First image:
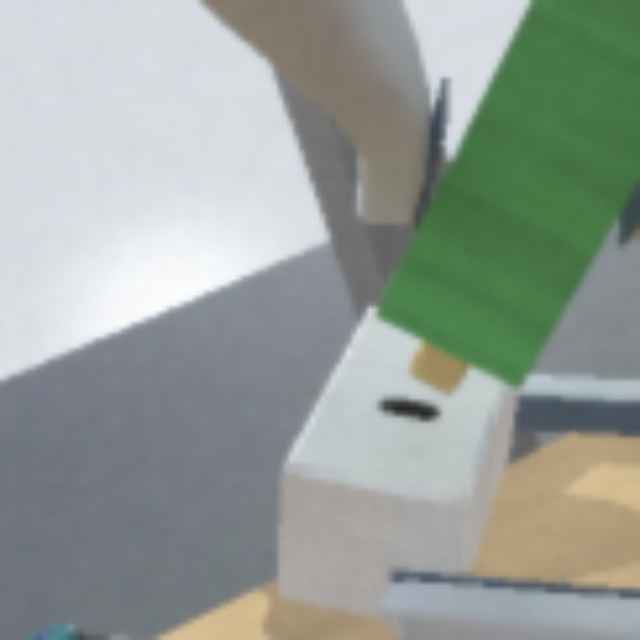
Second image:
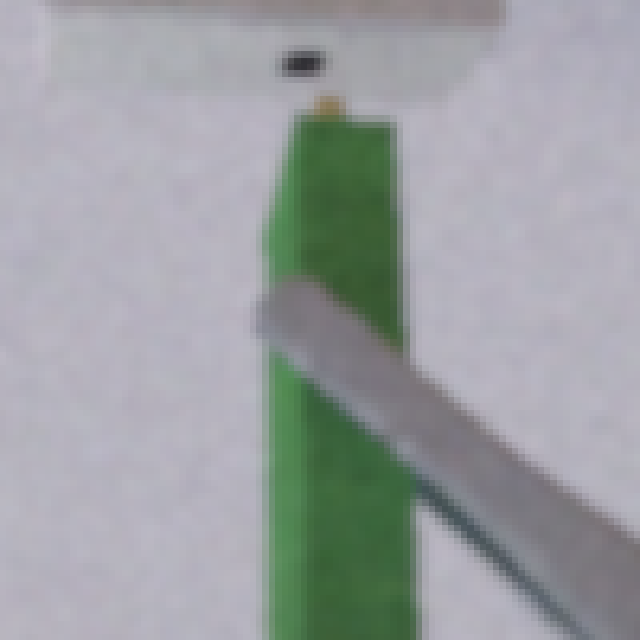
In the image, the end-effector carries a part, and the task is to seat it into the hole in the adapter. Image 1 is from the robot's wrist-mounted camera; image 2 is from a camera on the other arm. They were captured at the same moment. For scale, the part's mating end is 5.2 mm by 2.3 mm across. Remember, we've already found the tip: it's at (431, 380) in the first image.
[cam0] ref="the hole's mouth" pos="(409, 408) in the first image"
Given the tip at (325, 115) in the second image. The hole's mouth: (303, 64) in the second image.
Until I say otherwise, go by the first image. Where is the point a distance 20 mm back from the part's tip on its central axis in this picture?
(519, 214)

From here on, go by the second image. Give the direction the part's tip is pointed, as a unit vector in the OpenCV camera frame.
[0.03, -0.83, 0.56]

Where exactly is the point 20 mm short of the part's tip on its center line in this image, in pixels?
(332, 357)

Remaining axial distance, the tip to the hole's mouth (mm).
4.5 mm

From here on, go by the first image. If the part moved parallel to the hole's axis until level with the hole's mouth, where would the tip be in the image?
(427, 419)

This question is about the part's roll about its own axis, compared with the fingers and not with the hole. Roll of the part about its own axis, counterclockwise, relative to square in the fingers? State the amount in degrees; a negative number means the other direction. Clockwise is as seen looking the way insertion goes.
-15

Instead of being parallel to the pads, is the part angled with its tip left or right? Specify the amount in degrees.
18° left

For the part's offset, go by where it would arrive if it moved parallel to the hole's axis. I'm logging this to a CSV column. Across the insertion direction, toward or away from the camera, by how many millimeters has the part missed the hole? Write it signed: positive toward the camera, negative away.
1.7

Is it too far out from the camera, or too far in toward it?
Too far in toward the camera, 1.7 mm.

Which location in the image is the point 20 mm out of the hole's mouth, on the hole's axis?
(426, 227)

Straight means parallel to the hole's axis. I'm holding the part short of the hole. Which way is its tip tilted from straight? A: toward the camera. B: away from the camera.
B

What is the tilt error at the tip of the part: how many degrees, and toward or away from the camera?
2° away from the camera

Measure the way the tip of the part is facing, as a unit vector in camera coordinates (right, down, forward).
[-0.39, 0.74, 0.55]

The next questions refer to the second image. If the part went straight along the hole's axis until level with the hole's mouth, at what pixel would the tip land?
(325, 56)

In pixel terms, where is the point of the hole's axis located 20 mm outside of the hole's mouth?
(300, 329)

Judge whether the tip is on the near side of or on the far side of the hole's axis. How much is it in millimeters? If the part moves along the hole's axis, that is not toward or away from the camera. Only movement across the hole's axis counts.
1.9 mm to the near side

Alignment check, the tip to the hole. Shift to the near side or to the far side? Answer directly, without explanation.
Far side
